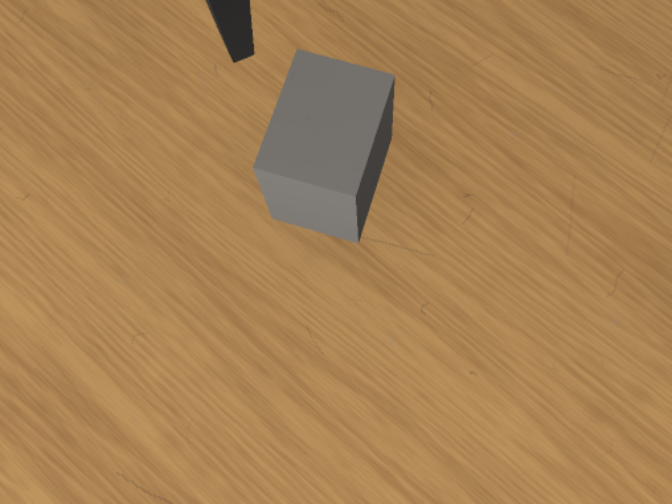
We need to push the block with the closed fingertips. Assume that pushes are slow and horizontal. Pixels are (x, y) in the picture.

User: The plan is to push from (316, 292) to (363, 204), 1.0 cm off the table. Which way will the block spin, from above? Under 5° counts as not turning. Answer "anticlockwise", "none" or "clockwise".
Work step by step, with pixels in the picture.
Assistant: In the picture, it goes mostly up.
The center of mass is at (329, 151). Projected to the push's height, it's at (331, 166).
The push's line passes right of the center of mass.
Pushing up, right of the center of mass, turns it counterclockwise.
Answer: anticlockwise
